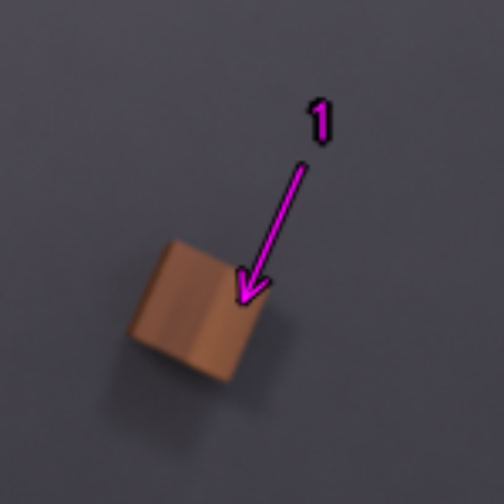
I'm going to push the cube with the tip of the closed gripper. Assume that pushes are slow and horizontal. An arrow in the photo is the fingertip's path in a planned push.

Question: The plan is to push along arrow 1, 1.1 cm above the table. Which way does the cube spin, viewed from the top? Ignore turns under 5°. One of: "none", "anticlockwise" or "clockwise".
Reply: clockwise
